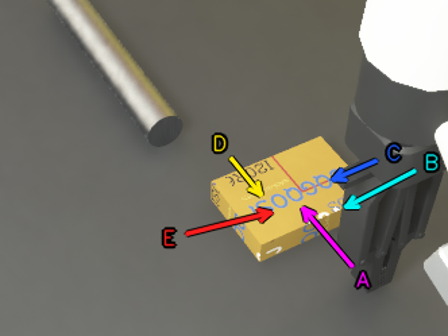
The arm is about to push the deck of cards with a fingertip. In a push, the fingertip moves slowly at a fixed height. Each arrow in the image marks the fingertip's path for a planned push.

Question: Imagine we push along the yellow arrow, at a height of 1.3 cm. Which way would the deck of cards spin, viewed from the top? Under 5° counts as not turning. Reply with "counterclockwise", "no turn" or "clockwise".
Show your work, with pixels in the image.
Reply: The push goes from (231, 158) to (260, 194).
In the image, it goes mostly down.
The center of mass is at (291, 196).
The push's line passes left of the center of mass.
Pushing down, left of the center of mass, turns it counterclockwise.
Answer: counterclockwise
